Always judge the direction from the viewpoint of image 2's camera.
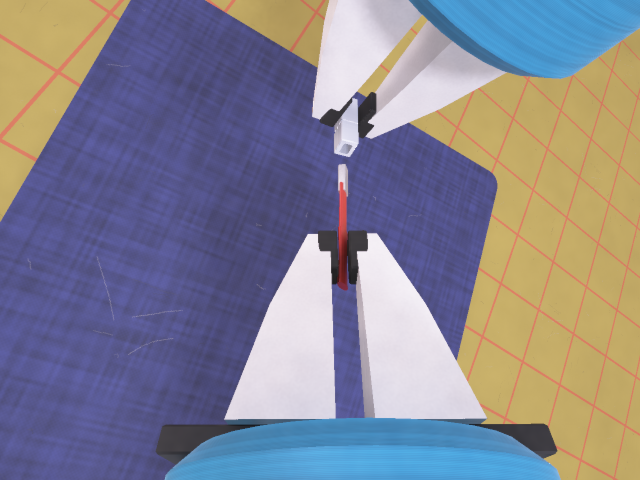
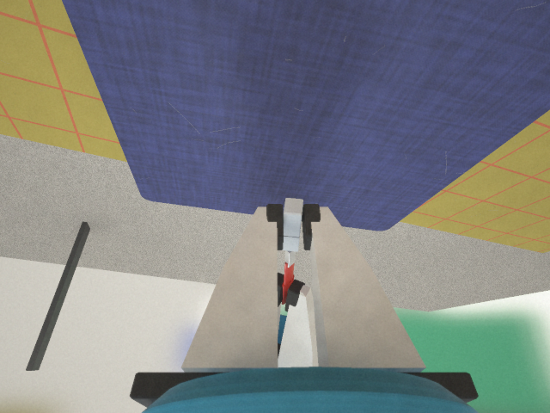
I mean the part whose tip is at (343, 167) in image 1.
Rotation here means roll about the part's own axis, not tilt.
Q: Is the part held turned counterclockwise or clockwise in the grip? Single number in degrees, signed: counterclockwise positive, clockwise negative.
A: -17
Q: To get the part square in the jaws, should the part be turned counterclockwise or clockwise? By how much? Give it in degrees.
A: counterclockwise, 17 degrees
